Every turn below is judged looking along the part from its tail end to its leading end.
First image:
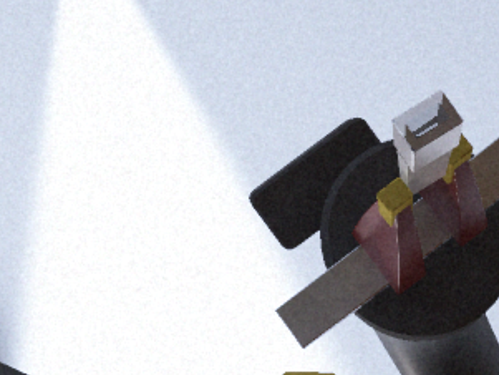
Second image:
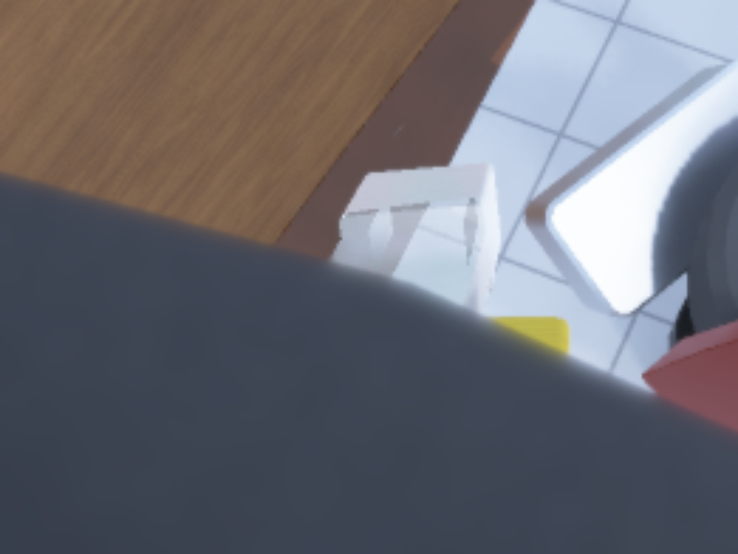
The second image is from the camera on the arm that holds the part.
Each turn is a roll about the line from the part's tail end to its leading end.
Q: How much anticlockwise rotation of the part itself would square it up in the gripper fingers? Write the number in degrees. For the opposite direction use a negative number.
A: -6
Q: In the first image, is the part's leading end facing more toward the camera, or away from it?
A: Toward
